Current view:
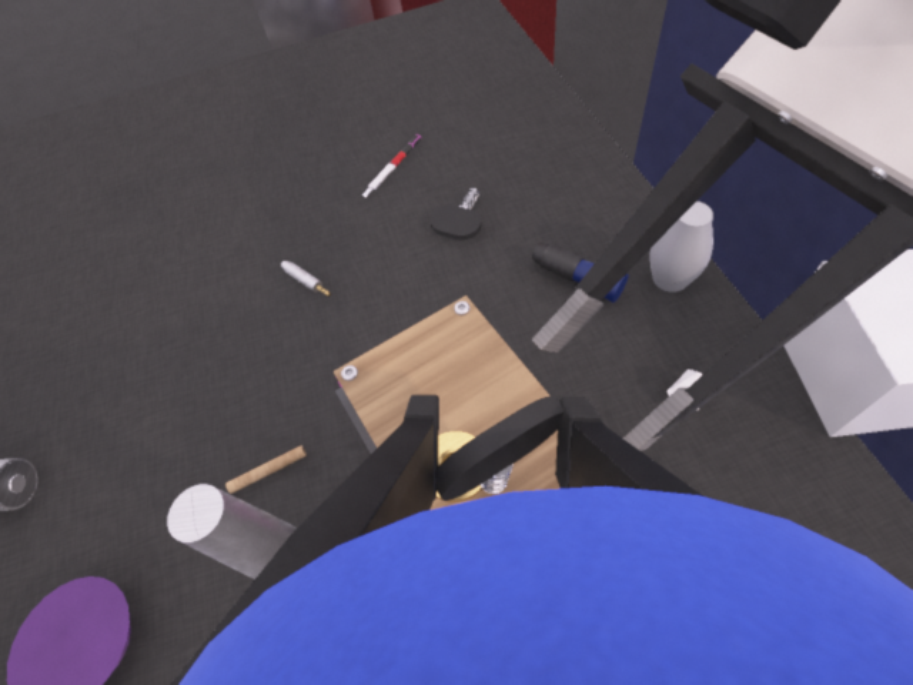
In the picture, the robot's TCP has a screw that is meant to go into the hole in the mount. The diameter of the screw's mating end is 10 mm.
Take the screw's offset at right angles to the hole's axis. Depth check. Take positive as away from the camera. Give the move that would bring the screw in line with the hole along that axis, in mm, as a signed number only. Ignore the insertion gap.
+9.3

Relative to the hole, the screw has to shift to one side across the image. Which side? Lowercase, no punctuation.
left

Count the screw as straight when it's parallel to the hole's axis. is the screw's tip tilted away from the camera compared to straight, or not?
yes

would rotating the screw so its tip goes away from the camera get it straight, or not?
no

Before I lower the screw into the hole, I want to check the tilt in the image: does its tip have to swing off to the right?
Yes
